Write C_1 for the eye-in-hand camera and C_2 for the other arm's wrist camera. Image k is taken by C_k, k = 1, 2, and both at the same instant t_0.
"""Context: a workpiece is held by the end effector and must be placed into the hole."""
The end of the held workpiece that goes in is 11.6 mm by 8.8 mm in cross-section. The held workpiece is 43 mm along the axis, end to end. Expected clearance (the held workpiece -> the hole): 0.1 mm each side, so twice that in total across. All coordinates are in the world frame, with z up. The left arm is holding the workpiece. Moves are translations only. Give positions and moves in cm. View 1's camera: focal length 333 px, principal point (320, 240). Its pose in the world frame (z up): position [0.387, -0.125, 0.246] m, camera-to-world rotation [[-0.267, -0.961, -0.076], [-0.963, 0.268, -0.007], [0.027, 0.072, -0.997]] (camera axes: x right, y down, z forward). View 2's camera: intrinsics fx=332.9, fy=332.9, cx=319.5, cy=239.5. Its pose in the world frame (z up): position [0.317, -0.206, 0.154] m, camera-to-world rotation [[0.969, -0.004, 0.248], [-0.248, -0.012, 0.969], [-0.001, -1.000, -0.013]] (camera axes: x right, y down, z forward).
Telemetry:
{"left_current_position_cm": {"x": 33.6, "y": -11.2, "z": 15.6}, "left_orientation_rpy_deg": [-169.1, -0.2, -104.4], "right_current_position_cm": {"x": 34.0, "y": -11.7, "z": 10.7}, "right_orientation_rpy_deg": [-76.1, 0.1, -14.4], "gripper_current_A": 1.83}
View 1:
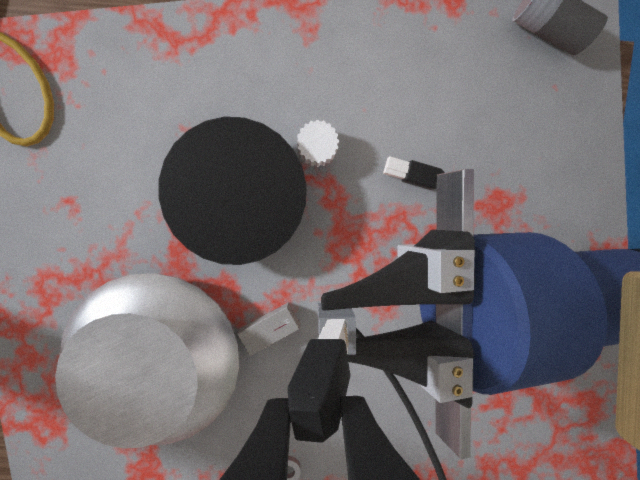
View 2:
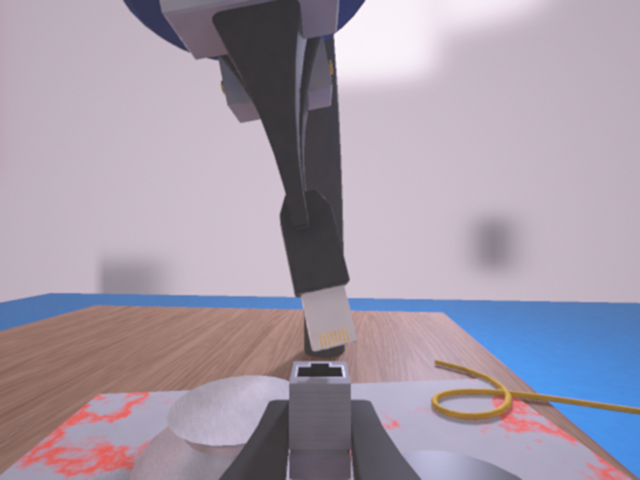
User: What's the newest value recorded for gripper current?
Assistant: 1.83 A
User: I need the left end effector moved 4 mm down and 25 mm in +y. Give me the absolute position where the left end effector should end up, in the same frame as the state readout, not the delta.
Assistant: {"x": 33.6, "y": -8.7, "z": 15.2}
